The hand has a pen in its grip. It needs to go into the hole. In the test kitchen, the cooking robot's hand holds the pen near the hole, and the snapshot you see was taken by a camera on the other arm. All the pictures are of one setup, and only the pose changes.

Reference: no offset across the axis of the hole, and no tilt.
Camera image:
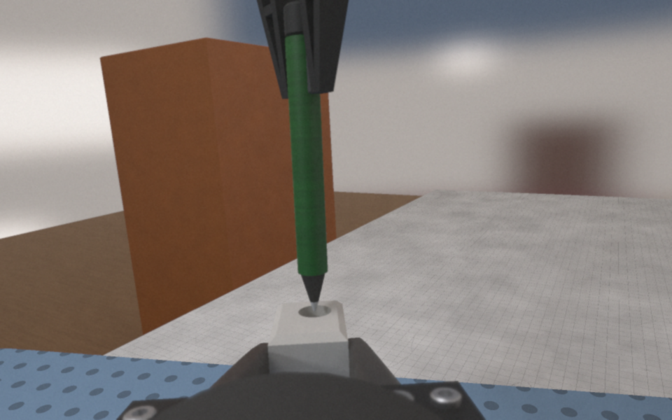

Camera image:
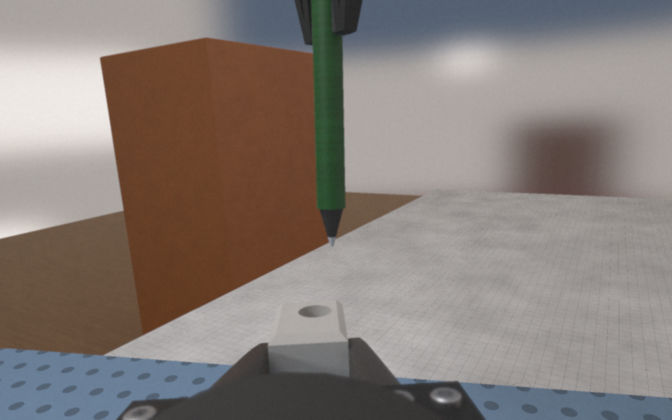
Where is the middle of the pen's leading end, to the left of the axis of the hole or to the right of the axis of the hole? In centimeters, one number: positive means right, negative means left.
0.72
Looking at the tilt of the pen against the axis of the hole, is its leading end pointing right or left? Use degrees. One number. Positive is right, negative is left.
-1
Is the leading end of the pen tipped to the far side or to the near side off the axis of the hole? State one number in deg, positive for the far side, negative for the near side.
-1
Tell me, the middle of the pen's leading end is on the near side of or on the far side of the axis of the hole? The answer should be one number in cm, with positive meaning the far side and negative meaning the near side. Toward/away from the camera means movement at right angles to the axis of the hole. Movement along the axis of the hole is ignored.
1.06
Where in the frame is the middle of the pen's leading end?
[332, 246]
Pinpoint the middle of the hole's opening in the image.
[314, 311]
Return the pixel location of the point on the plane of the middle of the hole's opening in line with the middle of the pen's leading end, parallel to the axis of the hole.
[334, 299]
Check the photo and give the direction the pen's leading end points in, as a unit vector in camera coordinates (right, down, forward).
[0.02, 0.99, 0.13]

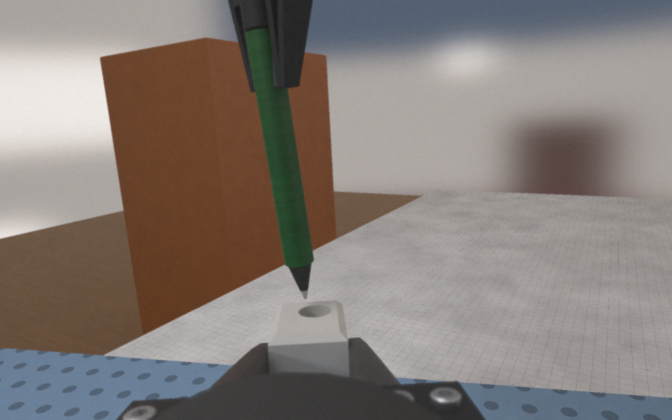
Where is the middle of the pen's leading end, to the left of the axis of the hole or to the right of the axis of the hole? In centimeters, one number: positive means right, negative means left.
-0.31
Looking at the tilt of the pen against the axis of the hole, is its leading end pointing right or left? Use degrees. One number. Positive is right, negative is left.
6
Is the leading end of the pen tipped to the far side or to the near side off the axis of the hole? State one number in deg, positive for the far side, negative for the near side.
5
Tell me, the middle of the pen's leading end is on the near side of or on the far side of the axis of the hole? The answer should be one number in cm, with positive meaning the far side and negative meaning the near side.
0.56
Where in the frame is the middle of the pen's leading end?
[305, 298]
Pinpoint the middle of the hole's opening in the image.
[314, 311]
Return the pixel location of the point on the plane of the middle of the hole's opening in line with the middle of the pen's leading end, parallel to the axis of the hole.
[305, 306]
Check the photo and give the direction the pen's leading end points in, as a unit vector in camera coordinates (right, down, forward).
[0.13, 0.96, 0.24]

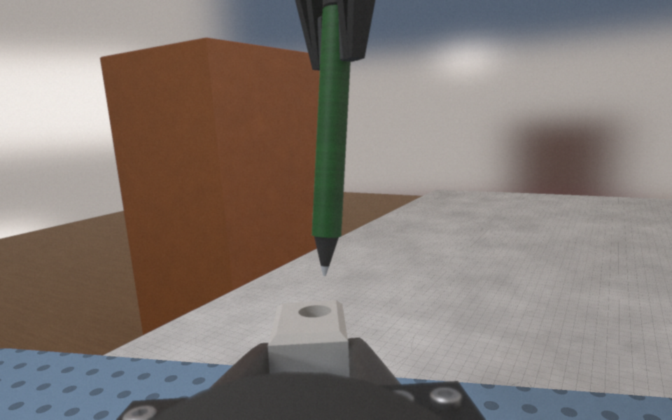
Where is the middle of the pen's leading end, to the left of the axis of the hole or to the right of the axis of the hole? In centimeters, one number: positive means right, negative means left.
0.39
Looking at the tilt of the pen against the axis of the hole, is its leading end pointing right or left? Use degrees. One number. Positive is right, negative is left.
-6
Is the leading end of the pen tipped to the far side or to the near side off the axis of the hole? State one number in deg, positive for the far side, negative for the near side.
-5
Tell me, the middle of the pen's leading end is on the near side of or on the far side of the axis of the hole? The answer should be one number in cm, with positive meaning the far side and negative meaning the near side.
0.25
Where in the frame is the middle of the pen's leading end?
[324, 275]
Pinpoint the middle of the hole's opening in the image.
[314, 311]
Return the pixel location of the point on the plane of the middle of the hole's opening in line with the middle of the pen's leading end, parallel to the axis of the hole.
[325, 307]
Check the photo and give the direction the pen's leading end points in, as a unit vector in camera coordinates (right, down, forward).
[-0.05, 1.00, 0.06]

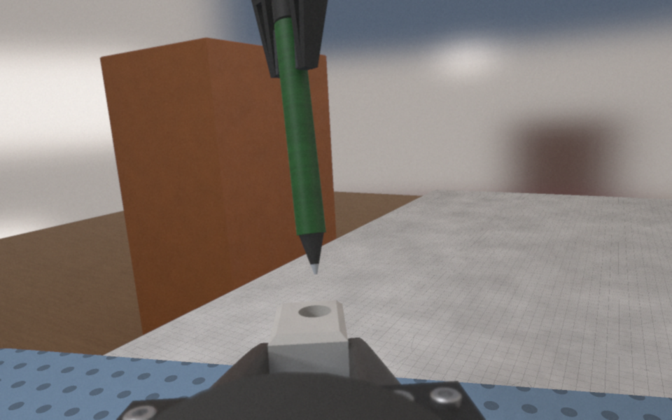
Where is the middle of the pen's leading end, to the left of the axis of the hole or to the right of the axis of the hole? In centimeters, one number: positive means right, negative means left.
0.10
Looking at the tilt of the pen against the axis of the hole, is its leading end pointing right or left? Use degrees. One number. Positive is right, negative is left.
3
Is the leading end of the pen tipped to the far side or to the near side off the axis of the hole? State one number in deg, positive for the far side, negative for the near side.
-14
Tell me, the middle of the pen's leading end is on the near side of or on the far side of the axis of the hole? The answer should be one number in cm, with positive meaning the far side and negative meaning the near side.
0.11
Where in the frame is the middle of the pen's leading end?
[315, 274]
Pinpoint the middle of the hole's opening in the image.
[314, 311]
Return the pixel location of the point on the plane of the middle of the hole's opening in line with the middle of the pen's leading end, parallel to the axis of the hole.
[317, 309]
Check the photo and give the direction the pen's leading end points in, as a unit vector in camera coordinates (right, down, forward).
[0.11, 0.99, -0.09]

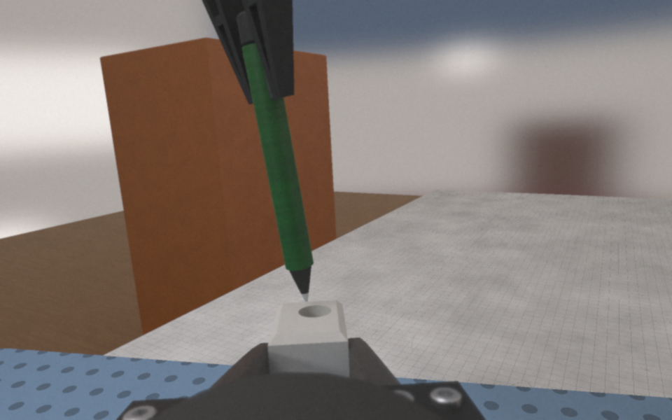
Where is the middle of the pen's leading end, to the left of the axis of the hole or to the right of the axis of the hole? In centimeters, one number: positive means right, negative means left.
-0.28
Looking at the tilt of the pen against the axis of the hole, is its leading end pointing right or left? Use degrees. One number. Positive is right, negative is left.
7
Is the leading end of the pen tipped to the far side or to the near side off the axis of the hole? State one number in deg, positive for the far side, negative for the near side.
3
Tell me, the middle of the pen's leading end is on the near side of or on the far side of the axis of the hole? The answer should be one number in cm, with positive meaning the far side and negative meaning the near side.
1.00
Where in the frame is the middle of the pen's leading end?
[306, 301]
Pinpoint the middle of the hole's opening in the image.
[314, 311]
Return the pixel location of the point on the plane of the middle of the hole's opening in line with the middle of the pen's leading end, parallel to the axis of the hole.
[306, 301]
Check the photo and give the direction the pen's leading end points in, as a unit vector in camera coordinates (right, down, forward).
[0.16, 0.96, 0.22]

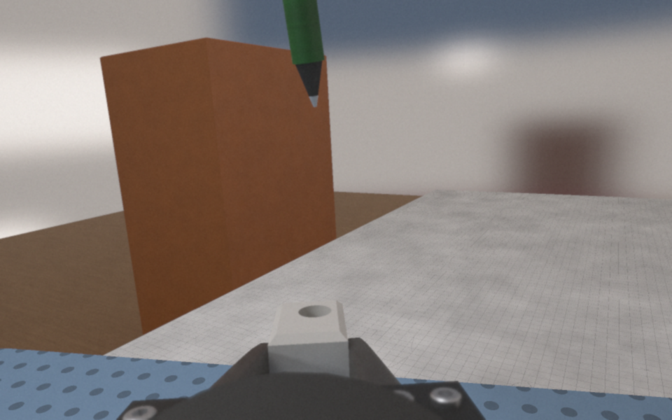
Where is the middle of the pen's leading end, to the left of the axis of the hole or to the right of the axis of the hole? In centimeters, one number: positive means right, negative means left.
0.34
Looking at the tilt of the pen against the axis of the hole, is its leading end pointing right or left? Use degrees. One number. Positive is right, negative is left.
6
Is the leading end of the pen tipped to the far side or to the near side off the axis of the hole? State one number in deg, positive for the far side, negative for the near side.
12
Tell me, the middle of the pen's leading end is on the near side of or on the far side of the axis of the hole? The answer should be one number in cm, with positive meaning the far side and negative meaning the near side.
0.23
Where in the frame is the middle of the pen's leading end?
[315, 106]
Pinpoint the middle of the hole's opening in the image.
[314, 311]
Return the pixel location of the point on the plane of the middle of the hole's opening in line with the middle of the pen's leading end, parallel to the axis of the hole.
[324, 308]
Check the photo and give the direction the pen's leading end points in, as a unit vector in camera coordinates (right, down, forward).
[0.13, 0.92, 0.37]

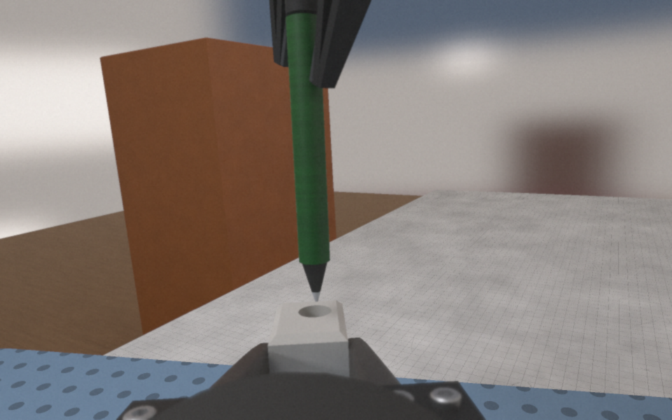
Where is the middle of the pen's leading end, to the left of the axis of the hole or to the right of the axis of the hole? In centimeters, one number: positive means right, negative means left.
0.07
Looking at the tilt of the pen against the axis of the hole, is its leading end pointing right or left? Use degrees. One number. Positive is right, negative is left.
0
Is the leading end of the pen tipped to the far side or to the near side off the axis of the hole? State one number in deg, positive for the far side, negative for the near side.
0
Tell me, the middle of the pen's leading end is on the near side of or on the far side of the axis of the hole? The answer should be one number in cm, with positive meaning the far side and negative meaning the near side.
-0.45
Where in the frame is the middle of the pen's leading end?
[316, 301]
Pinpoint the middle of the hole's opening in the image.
[314, 311]
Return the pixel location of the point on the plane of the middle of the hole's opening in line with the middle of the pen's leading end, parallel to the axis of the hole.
[317, 315]
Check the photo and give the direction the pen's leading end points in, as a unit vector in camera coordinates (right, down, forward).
[0.04, 0.99, 0.15]
